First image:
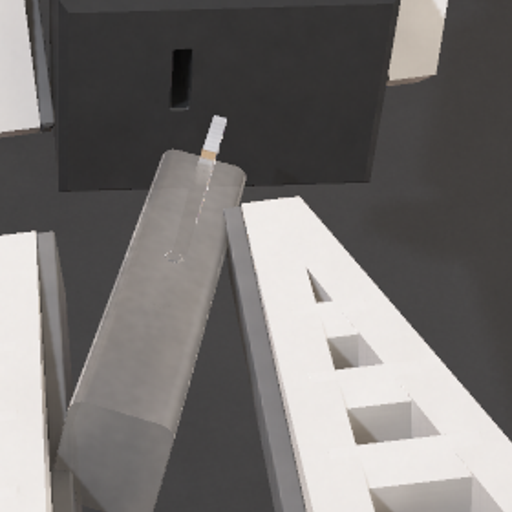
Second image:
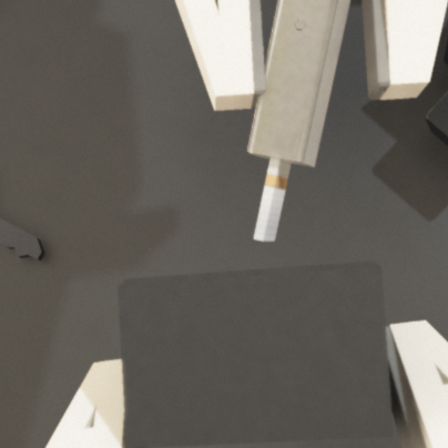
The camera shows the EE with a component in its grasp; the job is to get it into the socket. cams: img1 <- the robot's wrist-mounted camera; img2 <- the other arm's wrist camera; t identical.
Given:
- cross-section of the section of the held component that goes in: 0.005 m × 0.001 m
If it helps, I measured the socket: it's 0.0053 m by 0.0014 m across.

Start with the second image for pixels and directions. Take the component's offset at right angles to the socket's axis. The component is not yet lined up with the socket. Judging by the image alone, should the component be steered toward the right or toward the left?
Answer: Toward the right

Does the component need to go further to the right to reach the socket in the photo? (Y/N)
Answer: Y

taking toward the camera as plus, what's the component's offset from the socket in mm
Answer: -3.0 mm

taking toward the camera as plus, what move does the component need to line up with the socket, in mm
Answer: +3.0 mm

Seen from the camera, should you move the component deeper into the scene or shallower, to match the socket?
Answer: Shallower

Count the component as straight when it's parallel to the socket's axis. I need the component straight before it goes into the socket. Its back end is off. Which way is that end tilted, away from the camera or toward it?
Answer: Toward the camera.

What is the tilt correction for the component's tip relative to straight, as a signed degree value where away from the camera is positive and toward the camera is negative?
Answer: -11°

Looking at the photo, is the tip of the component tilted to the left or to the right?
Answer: To the left.
